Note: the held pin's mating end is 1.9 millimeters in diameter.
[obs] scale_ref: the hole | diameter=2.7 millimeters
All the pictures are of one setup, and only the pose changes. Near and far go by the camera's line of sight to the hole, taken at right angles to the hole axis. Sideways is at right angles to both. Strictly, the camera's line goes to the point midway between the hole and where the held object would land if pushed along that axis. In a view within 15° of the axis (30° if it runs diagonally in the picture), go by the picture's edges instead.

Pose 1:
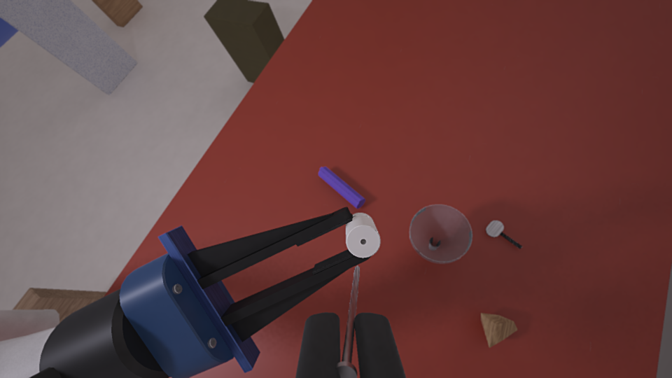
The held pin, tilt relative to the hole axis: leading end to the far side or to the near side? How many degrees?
Far side, 4°

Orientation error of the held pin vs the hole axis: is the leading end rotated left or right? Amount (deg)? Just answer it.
Right, 5°
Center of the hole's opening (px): (363, 241)
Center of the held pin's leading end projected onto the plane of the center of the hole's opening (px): (354, 242)
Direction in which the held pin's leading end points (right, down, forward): [0.11, -0.10, 0.99]
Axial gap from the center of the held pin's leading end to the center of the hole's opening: 25.4 mm

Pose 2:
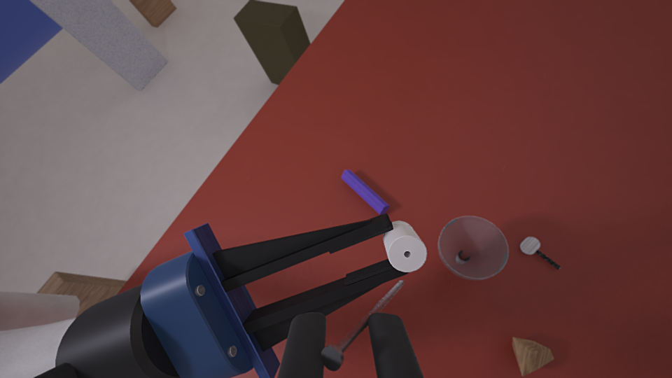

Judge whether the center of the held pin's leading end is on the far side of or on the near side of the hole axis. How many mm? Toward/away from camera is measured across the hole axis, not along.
Far side, 1.7 mm

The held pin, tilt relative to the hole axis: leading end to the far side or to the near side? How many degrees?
Far side, 17°

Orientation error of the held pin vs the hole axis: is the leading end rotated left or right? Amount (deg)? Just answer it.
Right, 18°
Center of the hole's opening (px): (407, 254)
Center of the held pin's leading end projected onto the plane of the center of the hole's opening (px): (397, 262)
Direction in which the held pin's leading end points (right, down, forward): [0.46, 0.02, 0.89]
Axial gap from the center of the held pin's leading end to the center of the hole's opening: 16.1 mm

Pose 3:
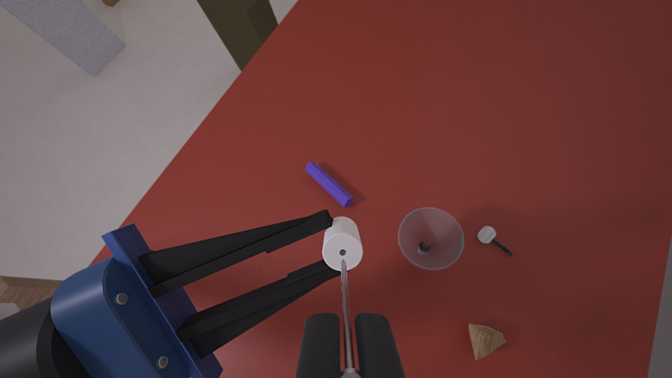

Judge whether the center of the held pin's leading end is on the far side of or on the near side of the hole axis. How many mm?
0.0 mm

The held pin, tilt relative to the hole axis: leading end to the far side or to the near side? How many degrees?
0°

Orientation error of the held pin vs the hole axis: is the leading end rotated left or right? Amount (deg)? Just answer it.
0°
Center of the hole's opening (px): (342, 252)
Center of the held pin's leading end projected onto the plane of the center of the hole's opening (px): (342, 252)
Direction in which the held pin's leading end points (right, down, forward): [-0.01, -0.17, 0.99]
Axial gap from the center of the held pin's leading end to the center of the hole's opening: 6.4 mm

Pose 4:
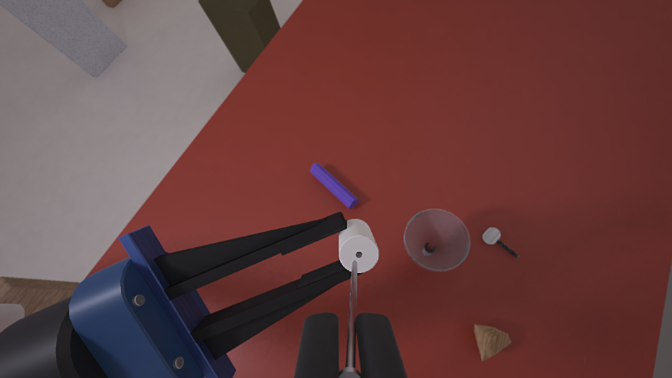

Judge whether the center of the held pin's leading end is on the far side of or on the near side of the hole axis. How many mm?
Near side, 1.5 mm

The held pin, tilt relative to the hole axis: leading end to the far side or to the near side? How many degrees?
Far side, 1°

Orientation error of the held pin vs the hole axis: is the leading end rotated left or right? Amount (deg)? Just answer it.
Right, 5°
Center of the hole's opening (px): (359, 254)
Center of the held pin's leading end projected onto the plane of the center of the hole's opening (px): (353, 252)
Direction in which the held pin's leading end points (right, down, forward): [0.08, -0.16, 0.98]
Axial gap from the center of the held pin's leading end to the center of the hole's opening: 7.8 mm

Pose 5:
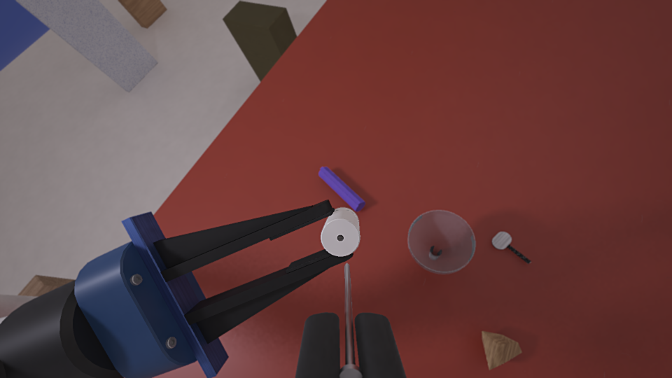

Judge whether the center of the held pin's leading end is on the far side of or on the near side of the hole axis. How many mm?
Far side, 5.9 mm

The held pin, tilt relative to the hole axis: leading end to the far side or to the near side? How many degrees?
0°

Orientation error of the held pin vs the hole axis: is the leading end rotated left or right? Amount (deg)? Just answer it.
Left, 2°
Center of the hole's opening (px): (340, 238)
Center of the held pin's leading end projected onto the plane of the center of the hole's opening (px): (347, 253)
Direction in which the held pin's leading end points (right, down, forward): [0.02, -0.13, 0.99]
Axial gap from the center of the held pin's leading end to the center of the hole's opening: 10.4 mm

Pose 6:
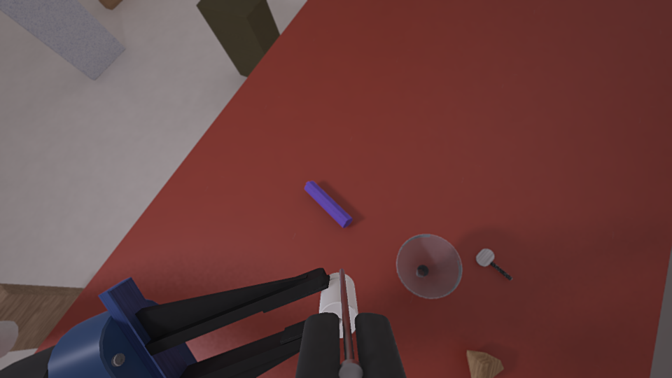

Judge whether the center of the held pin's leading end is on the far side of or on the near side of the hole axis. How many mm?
Near side, 22.6 mm

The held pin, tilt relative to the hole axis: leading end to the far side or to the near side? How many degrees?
Far side, 6°

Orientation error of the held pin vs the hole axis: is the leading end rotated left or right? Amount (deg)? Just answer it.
Left, 1°
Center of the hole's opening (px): (338, 320)
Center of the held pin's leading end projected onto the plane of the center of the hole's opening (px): (341, 265)
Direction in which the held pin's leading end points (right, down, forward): [-0.02, -0.08, 1.00]
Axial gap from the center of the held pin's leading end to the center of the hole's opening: 2.4 mm

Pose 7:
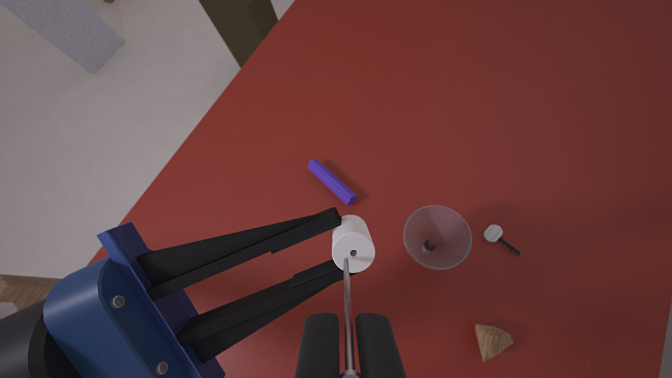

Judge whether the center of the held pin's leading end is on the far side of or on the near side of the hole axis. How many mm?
Far side, 1.2 mm

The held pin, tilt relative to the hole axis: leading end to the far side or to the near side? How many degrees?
Near side, 1°

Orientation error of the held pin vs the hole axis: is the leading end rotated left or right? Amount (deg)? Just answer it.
Right, 1°
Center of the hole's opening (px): (353, 253)
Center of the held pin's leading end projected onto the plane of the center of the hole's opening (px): (345, 257)
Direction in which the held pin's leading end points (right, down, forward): [0.01, -0.19, 0.98]
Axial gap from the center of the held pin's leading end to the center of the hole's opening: 0.2 mm

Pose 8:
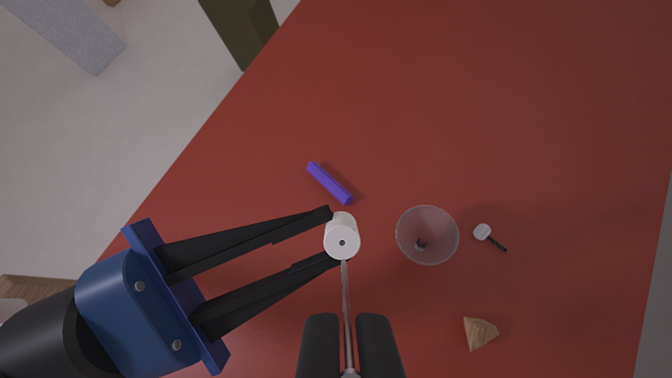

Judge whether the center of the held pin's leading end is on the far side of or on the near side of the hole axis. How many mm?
Near side, 0.2 mm

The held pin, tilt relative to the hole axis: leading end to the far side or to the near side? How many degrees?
0°

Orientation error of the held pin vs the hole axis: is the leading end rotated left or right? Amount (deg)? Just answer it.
0°
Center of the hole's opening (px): (342, 243)
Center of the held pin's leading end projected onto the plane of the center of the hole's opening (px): (342, 242)
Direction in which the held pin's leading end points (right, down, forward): [-0.01, -0.18, 0.98]
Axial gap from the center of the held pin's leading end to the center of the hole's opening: 16.9 mm
